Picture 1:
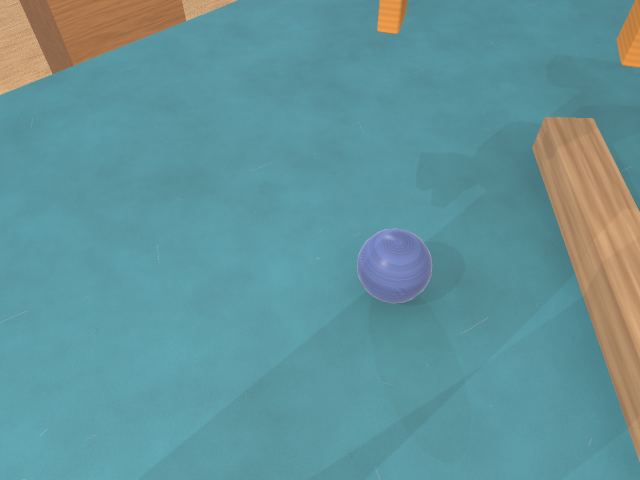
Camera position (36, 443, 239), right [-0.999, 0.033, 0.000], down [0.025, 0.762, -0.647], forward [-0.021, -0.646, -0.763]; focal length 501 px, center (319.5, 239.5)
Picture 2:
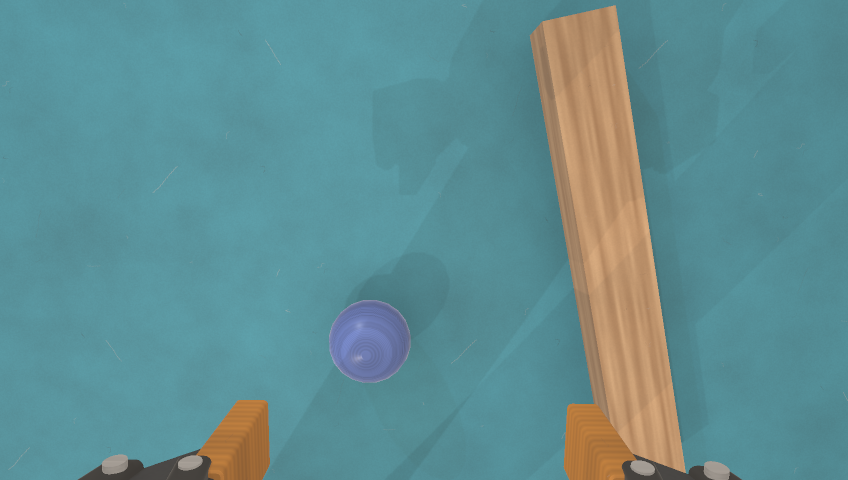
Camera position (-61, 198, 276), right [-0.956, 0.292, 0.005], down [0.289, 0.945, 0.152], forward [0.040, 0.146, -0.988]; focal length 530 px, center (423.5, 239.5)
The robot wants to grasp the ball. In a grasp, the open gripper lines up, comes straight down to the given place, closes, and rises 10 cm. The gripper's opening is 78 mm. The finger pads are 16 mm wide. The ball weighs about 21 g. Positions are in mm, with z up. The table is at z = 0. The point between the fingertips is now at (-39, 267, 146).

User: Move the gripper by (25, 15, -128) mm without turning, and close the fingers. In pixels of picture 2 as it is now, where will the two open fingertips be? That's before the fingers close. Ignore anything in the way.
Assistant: (303, 344) and (456, 346)

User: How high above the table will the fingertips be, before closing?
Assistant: 17 mm

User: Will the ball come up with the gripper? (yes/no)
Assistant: yes
